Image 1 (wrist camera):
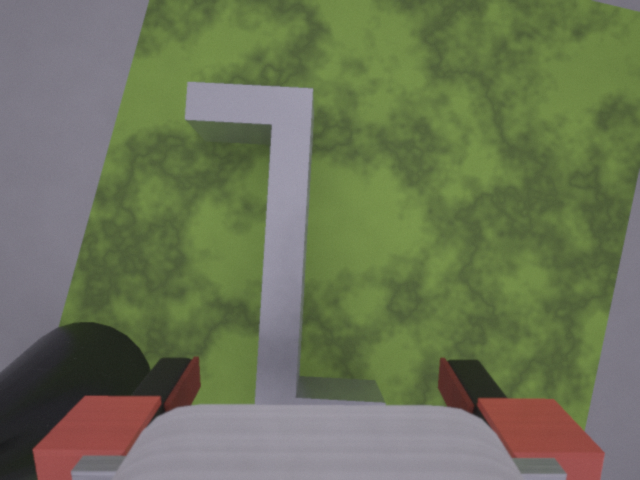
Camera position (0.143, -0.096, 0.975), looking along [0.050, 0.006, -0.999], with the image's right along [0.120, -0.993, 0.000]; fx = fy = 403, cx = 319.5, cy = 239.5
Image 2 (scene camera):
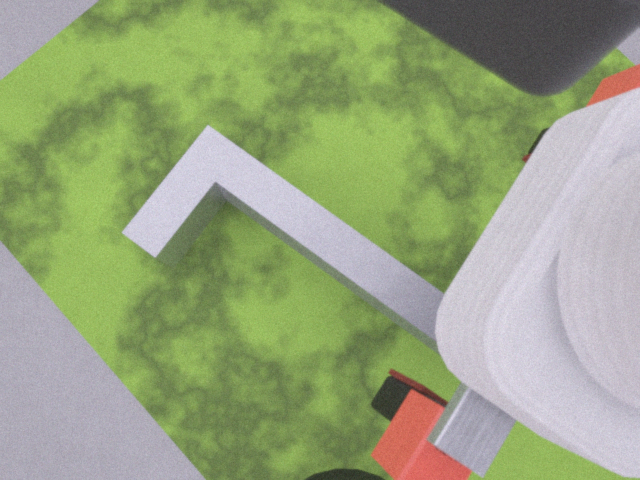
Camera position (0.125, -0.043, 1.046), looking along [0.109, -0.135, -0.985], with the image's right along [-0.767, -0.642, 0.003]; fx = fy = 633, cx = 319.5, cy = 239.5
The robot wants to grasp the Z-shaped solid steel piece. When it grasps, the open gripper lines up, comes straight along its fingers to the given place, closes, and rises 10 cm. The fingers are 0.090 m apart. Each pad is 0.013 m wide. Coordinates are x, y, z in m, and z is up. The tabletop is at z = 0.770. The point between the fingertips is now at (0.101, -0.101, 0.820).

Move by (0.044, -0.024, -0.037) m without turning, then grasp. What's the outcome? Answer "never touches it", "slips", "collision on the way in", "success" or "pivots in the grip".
collision on the way in

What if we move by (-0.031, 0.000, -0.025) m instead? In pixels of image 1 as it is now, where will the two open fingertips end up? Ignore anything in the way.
(208, 426) and (413, 427)

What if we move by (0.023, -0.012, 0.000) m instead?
(240, 314) and (476, 316)

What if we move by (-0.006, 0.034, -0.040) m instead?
(153, 351) and (342, 352)

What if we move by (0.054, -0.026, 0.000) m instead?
(285, 237) and (519, 238)

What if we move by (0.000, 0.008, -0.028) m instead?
(200, 351) and (401, 352)

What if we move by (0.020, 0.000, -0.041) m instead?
(231, 306) and (417, 307)

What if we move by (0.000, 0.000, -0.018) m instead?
(212, 359) and (426, 360)
